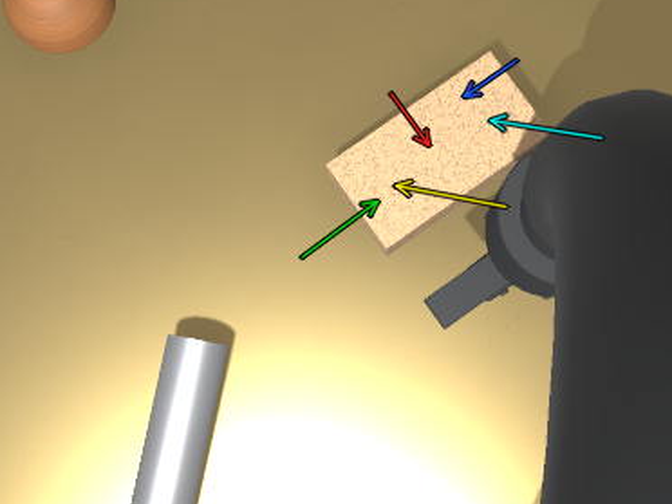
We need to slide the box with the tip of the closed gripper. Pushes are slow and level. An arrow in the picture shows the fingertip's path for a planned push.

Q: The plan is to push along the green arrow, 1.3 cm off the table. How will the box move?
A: It slides along with almost no turn.
